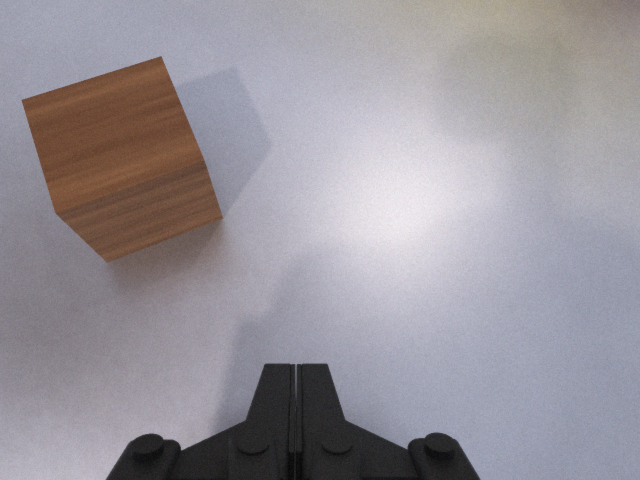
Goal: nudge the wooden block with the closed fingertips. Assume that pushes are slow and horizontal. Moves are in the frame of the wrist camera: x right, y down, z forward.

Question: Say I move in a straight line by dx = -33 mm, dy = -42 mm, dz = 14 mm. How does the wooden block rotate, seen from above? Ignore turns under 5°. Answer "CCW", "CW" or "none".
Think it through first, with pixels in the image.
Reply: The push goes from [295, 401] to [156, 202].
In the image, it goes mostly up.
The center of mass is at [132, 165]. Projected to the push's height, it's at [135, 170].
The push's line passes through the center of mass.
Pushing up, through the center of mass, slides it with almost no turn.
Answer: none
